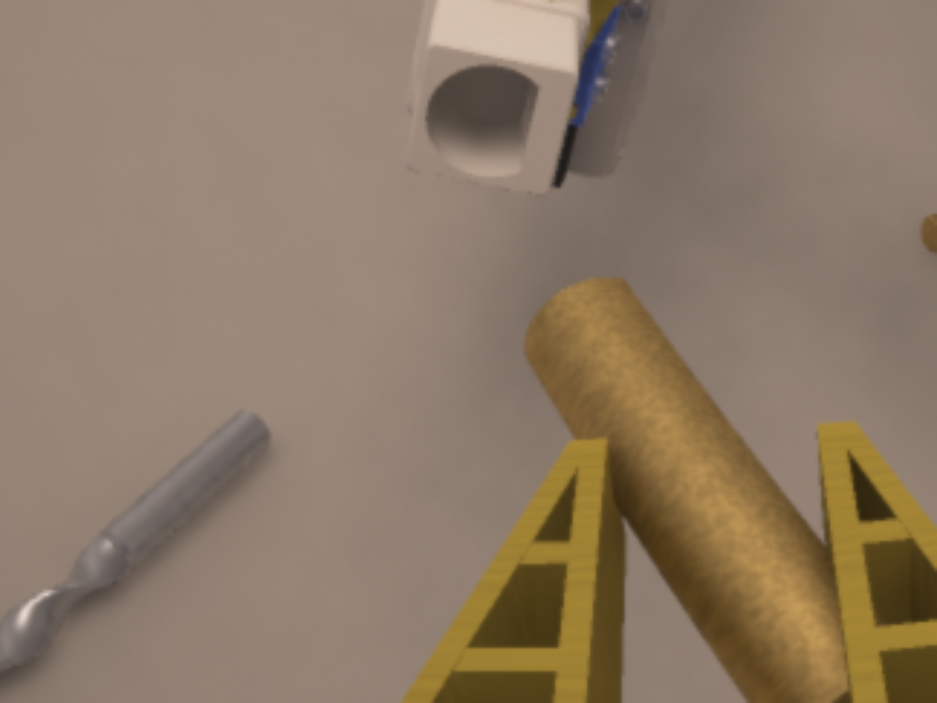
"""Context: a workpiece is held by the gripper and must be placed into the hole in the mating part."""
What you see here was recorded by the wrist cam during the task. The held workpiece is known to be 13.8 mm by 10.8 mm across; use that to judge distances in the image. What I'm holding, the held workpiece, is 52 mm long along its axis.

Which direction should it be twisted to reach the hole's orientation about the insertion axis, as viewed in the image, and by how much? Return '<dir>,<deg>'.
clockwise,9

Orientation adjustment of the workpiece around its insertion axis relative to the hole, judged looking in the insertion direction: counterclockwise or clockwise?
clockwise

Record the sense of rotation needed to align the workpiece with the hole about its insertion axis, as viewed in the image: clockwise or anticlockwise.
clockwise

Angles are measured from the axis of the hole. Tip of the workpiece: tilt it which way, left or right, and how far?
23° to the right

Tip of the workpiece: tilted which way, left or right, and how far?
23° to the left

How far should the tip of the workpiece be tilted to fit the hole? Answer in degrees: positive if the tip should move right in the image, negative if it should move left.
+23°

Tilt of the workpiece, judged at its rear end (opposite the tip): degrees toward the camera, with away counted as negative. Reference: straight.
-4°

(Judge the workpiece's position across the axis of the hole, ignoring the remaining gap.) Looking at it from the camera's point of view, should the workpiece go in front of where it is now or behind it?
front

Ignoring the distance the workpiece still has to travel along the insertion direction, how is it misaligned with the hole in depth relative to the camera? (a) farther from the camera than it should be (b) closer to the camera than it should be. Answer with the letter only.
a

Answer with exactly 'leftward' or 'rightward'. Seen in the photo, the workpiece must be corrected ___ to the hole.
leftward

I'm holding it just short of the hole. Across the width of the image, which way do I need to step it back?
To the left.

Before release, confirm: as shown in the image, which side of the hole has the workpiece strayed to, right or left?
Right
